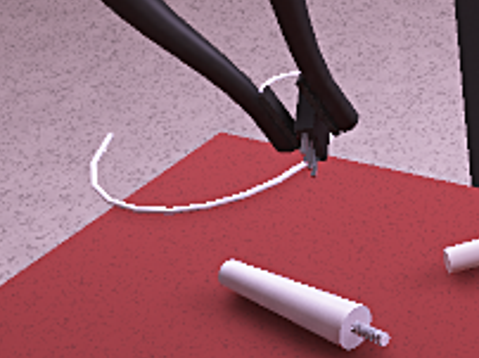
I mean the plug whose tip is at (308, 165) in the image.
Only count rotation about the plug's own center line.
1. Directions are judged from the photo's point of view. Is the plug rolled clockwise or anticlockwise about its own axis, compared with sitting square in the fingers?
Clockwise
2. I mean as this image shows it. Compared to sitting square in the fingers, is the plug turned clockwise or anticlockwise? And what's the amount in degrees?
22° clockwise
